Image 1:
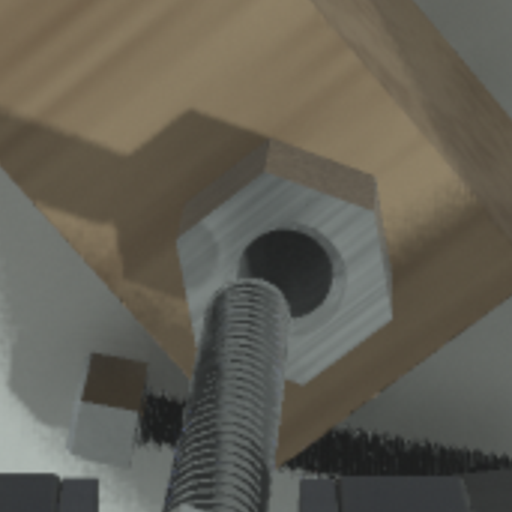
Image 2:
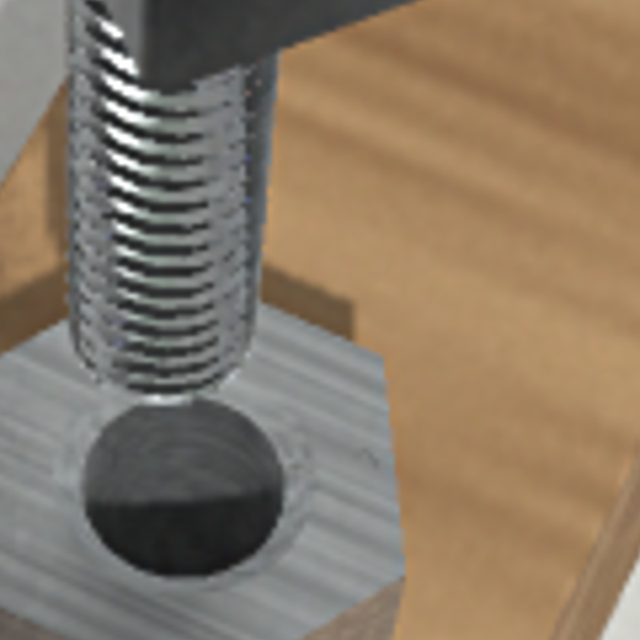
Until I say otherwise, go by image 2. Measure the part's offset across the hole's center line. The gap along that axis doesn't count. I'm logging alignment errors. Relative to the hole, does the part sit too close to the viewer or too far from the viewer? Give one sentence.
It sits too far from the viewer.
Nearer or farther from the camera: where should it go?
nearer
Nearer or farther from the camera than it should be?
farther
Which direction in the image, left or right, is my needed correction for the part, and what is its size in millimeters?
Right, 1.3 mm
